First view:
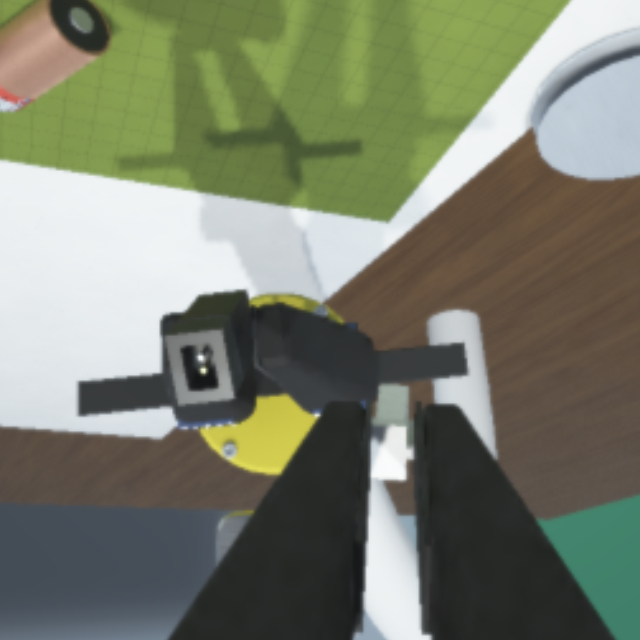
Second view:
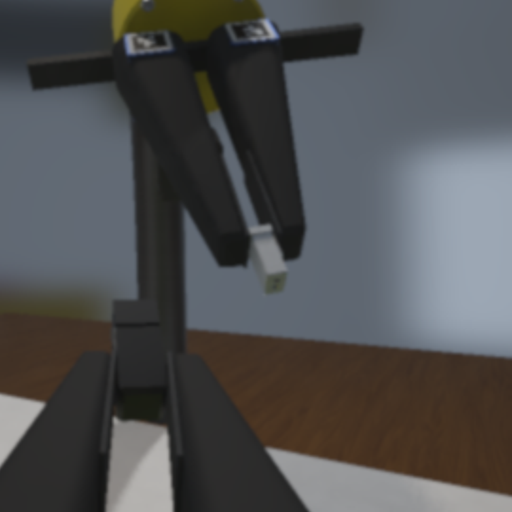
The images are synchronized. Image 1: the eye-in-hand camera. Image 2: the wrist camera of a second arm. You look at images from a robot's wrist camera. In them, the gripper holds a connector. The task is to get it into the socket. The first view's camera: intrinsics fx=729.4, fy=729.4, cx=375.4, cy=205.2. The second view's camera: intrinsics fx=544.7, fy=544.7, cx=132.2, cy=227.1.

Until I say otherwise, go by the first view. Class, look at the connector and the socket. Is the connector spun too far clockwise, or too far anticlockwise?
clockwise
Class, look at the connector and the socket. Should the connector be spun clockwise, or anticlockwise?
anticlockwise
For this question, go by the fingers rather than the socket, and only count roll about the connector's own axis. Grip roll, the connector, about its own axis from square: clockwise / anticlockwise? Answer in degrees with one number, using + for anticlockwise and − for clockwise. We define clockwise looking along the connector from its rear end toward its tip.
0.1
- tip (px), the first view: [394, 404]
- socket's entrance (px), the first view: [199, 367]
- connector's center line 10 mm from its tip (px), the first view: [390, 436]
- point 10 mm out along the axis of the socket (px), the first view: [183, 393]
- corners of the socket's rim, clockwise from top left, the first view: [179, 346], [211, 342], [219, 388], [188, 392]
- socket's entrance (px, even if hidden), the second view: [133, 317]
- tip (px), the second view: [275, 283]
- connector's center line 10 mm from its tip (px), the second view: [262, 252]
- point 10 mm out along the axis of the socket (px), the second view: [130, 285]
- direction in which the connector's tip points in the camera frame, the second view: [0.14, 0.71, -0.69]
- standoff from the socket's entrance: 0.5 mm
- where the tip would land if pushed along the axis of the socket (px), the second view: [276, 285]
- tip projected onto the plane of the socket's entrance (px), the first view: [394, 403]
